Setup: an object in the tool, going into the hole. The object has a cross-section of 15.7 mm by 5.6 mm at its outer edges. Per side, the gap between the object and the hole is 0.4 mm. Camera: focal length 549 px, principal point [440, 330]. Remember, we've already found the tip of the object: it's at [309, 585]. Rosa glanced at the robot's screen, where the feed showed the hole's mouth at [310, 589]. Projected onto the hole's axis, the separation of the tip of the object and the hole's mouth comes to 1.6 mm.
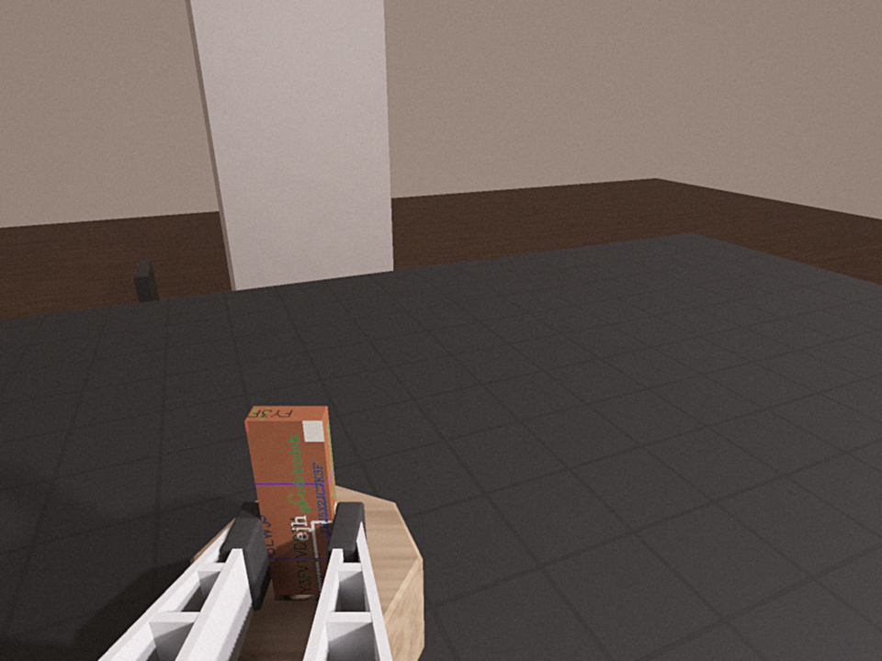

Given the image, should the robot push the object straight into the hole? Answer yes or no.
Yes. It's lined up and straight, so guide it straight in.
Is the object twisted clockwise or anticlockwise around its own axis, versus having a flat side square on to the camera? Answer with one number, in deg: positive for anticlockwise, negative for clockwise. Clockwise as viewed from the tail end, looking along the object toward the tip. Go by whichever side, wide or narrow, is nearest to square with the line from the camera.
-18
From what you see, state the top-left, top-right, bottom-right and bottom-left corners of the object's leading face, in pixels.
[280, 576], [344, 576], [340, 595], [274, 595]
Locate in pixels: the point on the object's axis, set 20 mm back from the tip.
[301, 522]
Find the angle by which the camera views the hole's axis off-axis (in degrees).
43
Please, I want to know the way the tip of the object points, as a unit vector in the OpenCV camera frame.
[0.00, 0.92, 0.40]
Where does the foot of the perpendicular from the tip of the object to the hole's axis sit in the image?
[310, 584]
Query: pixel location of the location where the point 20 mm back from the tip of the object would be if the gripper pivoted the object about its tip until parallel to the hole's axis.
[301, 521]
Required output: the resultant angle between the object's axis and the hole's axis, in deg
0
